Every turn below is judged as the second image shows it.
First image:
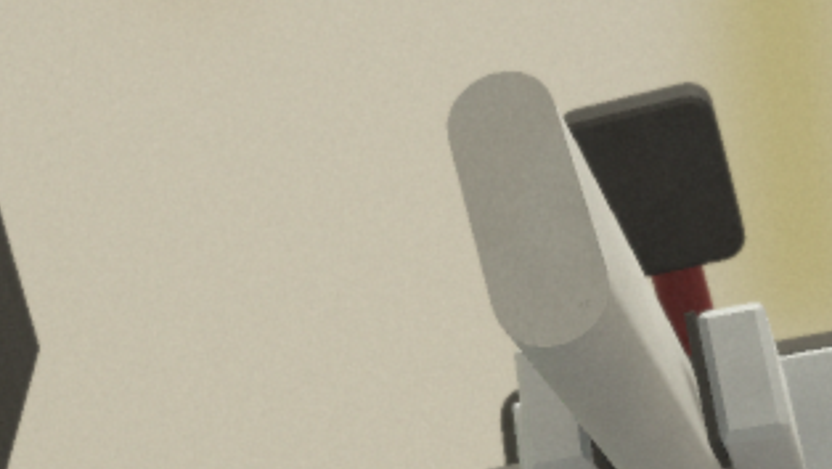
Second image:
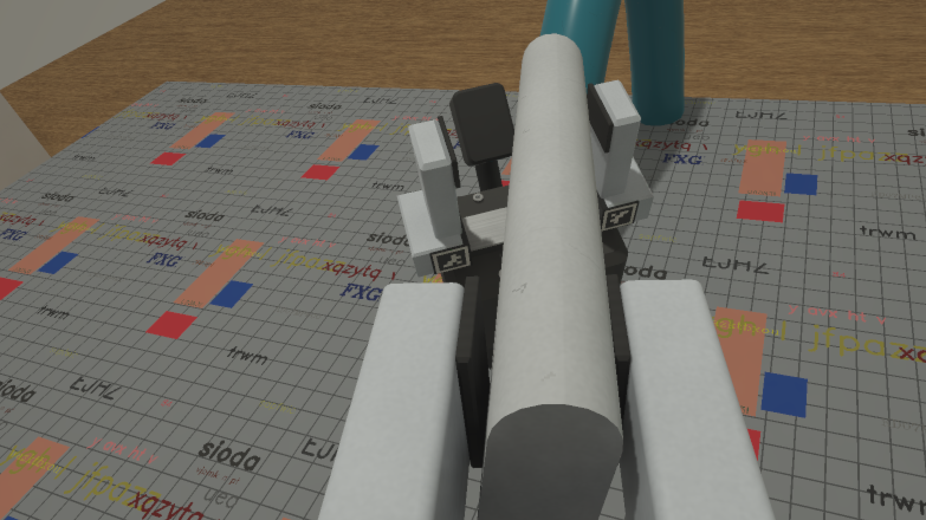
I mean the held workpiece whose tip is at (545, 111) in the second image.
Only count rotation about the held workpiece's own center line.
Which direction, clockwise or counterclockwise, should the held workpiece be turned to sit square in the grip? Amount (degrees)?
Counterclockwise, 8°

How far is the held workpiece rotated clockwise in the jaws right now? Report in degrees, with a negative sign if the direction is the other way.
+8
